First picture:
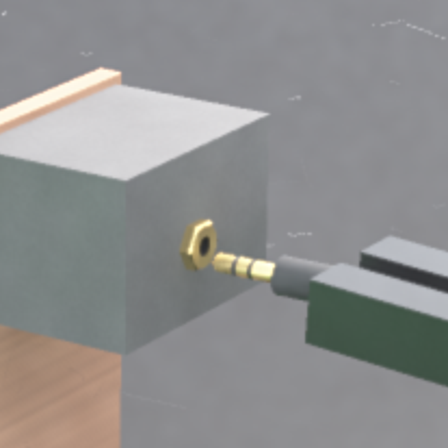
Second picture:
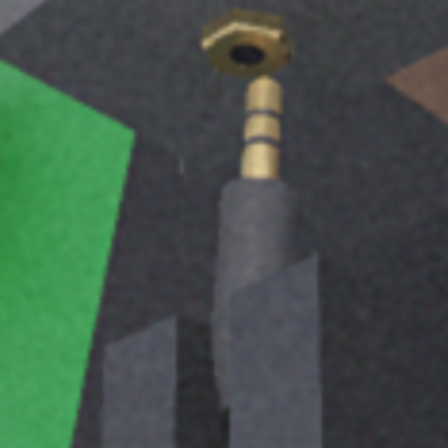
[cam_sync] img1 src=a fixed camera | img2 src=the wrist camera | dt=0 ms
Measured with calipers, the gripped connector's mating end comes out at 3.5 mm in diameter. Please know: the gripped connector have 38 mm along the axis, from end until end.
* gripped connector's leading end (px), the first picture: (216, 262)
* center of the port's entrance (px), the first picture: (204, 246)
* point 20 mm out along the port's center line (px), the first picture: (295, 266)
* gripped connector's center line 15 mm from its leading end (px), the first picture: (285, 276)
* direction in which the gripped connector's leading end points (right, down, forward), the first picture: [-0.80, -0.20, 0.57]
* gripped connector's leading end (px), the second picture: (265, 85)
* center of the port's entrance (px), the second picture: (247, 54)
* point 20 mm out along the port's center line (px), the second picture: (238, 215)
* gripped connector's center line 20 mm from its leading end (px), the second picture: (256, 248)
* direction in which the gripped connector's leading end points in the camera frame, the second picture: [0.05, -0.91, 0.42]
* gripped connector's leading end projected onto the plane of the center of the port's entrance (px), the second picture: (266, 65)
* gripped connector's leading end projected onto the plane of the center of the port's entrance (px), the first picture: (204, 259)
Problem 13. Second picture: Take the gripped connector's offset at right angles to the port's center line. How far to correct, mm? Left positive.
2 mm
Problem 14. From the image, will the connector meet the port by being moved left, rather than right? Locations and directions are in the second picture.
Yes
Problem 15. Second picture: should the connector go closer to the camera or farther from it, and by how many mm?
closer to the camera, 2 mm
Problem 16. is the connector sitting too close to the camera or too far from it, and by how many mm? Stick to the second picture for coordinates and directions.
too far from the camera, 2 mm
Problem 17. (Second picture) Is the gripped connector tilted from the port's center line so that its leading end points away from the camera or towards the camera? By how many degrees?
away, 1°
